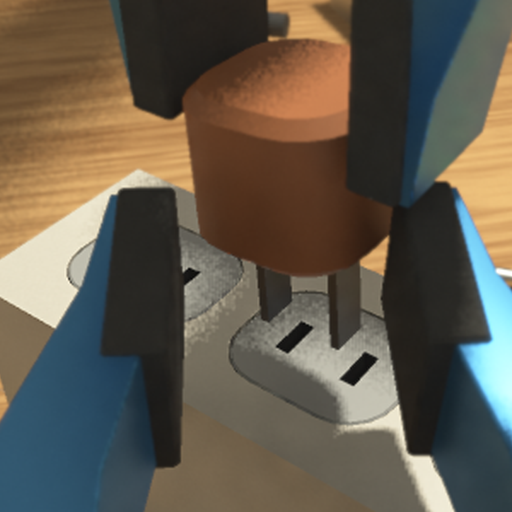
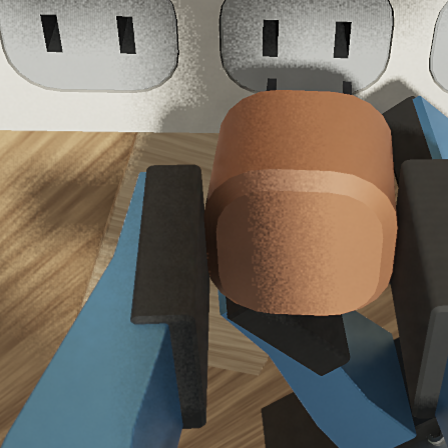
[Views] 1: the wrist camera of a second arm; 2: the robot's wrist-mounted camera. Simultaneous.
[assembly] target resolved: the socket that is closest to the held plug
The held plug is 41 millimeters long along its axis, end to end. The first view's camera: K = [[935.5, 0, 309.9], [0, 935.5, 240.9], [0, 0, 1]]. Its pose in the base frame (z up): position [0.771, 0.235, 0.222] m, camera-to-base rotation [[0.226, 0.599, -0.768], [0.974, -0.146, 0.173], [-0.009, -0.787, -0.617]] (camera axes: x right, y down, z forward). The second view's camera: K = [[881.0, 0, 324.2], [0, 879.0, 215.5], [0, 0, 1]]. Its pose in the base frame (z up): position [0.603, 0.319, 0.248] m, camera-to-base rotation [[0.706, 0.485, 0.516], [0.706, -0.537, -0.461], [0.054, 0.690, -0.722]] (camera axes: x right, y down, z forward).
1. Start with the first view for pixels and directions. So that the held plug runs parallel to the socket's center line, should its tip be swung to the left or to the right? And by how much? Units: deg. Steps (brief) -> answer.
Tip at [310, 325]
30 mm back along its center line: [301, 150]
If it were straight, that would be at [308, 159]
The difference has a component of 7.8 px to the left
At about 7.47 px/mm, that's 7.8 / 7.47 = 1.0 mm
Its rear end leans asin(1.0 / 30) = 2° that way, so its tip points to the right
So: 2° left
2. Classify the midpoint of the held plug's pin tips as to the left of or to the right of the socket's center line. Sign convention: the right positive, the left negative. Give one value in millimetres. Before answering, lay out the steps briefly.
Tip at [310, 325], socket at [326, 352]
Gap along the axis ≈ 9.9 mm
Pushed straight in, it lands at [311, 370]
Its miss has a component of 15.3 px to the left
Scale that way ≈ 6.22 px/mm
Offset = 15.3 / 6.22 = 2.5 mm
So: -2.5
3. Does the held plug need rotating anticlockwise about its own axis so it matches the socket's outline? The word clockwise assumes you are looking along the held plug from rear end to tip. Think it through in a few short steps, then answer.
Across its tip, its midline runs from [273, 310] to [350, 340]
Matched to the socket, that would run from [273, 310] to [349, 341]
So it's rolled about 2° anticlockwise
So: No
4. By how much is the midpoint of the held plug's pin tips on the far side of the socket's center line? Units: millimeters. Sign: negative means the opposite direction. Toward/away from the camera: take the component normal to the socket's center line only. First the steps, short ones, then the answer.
The first view: tip at [310, 325], socket at [326, 352]
The second view: tip at [309, 94], socket at [306, 39]
Let g be the gap along the axis, d the offset away from the first view's camera, and s the offset to the right in the first view
s ≈ -2.5 mm
In the first view it looks 4.1 mm out along the axis: 0.71 g + 0.71 d + 0.01 s = 4.1
In the second view it looks 9.3 mm out along the axis: 0.54 g - 0.74 d - 0.41 s = 9.3
Solving: g = 9.8 mm, d = -4.0 mm
So: -4.0
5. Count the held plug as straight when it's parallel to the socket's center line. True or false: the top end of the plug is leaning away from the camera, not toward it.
True
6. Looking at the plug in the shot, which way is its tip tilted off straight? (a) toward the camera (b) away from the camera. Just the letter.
a
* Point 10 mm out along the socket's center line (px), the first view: [326, 306]
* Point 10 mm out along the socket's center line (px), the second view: [308, 71]
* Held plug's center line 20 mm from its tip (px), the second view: [305, 164]
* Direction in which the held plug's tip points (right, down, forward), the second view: [0.02, -0.65, 0.76]
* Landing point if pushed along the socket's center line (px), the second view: [307, 62]
